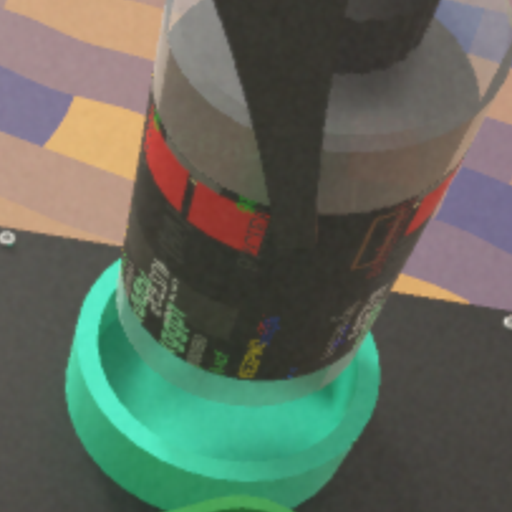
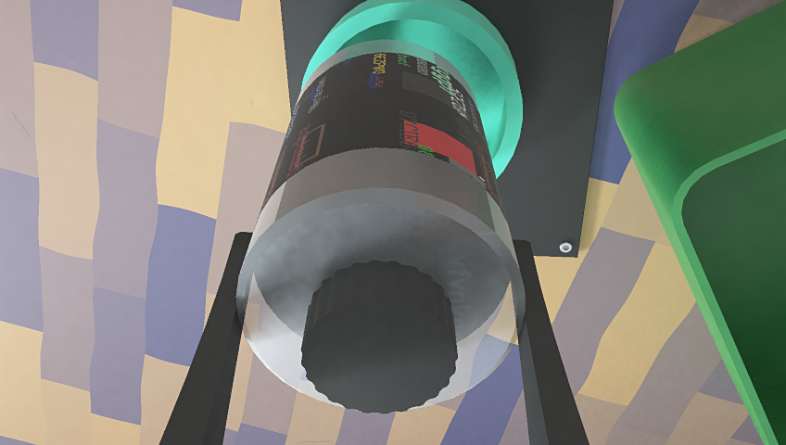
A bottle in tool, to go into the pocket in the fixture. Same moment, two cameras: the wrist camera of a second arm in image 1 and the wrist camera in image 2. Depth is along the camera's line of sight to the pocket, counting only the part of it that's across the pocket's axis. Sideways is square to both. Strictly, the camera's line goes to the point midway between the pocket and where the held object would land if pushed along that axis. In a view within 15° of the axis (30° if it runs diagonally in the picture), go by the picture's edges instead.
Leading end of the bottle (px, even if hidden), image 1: (238, 302)
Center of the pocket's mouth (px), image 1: (226, 349)
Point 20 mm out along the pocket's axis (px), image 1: (247, 301)
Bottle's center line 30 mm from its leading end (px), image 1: (264, 229)
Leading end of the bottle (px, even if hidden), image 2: (387, 129)
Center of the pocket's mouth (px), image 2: (409, 117)
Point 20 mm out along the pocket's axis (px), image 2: (404, 139)
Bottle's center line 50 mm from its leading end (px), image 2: (384, 208)
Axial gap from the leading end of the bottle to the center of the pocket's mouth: 11 mm
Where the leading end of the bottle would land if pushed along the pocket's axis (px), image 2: (390, 117)
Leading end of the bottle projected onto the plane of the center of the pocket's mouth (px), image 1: (228, 328)
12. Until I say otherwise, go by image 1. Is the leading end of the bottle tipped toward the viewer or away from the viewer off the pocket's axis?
Away
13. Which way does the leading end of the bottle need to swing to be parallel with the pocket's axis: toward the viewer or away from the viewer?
Toward
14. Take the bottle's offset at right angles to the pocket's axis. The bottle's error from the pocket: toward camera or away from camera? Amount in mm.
Away from camera, 6 mm.
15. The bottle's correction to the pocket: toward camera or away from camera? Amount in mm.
Toward camera, 6 mm.
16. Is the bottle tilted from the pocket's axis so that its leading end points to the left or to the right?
Right
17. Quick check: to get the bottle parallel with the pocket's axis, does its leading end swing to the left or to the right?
Left
